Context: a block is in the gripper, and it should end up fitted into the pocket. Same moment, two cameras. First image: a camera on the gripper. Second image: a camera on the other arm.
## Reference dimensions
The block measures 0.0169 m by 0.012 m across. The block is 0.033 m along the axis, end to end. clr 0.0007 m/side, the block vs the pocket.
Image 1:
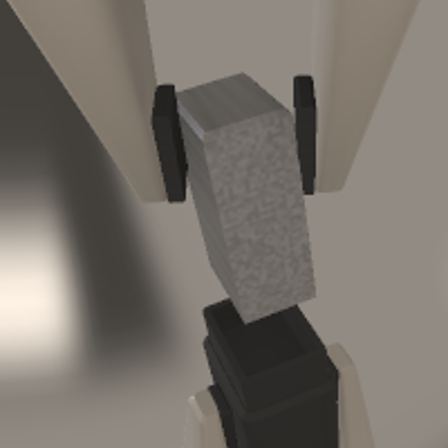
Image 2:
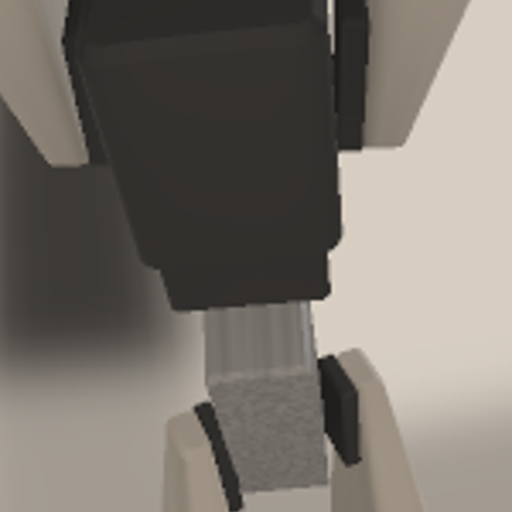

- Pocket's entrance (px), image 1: (261, 328)
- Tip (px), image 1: (261, 283)
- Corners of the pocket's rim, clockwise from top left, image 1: (209, 310), (275, 285), (318, 349), (246, 377)
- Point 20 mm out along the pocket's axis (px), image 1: (247, 243)
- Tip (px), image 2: (254, 311)
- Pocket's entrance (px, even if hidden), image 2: (248, 226)
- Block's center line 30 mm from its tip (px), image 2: (280, 427)
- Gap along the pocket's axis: 12.5 mm
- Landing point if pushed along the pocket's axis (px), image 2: (241, 241)
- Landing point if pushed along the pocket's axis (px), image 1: (270, 334)

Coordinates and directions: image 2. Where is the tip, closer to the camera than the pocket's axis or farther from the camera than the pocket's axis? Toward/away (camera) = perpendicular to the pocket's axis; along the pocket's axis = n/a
Closer

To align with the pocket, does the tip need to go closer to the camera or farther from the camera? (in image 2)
Farther

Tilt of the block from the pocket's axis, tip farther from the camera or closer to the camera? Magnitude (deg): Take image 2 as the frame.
Closer, 3.4°

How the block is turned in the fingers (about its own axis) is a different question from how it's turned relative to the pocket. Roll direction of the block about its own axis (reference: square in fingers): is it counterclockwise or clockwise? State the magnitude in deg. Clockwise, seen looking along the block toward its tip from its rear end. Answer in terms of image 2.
Counterclockwise, 20.6°

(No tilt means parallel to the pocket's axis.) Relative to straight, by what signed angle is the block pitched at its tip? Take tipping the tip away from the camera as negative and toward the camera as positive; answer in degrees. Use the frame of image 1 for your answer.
+3.1°

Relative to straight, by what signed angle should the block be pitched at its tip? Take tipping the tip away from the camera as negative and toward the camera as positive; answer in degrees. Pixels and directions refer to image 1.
-3.1°
